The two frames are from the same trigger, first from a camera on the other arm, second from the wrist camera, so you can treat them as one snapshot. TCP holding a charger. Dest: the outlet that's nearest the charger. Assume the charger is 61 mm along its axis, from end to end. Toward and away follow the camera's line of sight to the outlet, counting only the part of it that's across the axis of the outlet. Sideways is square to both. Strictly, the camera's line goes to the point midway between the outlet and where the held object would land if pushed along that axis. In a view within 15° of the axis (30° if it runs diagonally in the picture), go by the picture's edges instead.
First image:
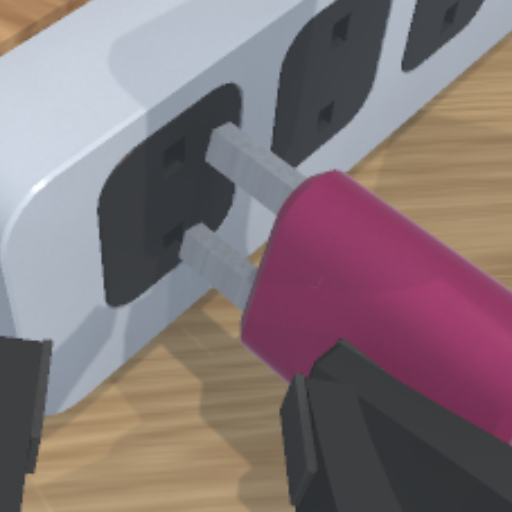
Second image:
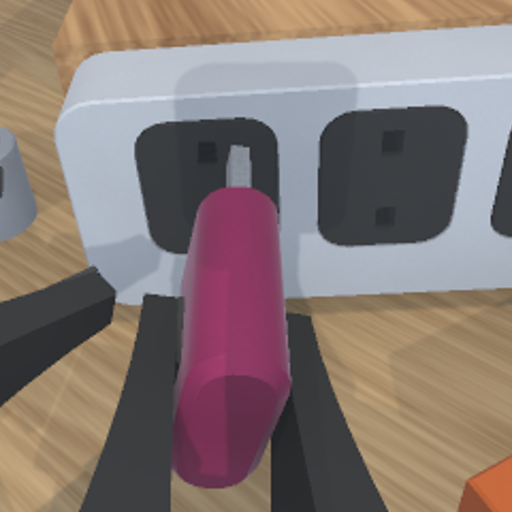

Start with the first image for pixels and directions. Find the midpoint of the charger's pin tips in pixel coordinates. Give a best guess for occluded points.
(201, 191)
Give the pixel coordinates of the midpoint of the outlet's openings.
(173, 201)
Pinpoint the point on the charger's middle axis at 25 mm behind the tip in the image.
(315, 281)
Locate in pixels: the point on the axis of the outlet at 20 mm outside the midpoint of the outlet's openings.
(263, 272)
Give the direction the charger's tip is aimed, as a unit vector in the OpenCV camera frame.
[-0.68, -0.54, 0.48]
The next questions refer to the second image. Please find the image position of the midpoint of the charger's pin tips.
(228, 194)
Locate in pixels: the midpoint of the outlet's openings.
(210, 192)
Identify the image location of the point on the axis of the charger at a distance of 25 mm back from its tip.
(226, 272)
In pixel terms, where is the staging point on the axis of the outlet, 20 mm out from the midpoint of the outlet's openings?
(208, 251)
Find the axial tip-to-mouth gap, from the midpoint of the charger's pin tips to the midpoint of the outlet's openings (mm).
2.2
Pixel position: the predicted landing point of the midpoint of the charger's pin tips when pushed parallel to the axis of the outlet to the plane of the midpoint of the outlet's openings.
(228, 188)
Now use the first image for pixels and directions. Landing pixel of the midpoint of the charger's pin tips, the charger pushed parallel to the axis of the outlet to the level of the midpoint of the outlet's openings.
(191, 183)
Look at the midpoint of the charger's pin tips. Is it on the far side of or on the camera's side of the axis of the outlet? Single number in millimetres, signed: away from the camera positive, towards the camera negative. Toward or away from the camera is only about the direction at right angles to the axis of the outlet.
1.3
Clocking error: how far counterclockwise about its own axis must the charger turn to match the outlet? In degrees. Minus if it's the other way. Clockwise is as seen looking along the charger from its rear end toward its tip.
15
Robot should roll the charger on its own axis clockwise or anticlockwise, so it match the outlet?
anticlockwise
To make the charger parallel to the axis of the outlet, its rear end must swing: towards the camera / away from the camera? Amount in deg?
1 degree away
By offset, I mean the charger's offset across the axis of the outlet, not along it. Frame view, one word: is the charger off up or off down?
up
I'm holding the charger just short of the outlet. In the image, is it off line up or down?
up
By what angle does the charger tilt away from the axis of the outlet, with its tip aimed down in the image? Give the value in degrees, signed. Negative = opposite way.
-1
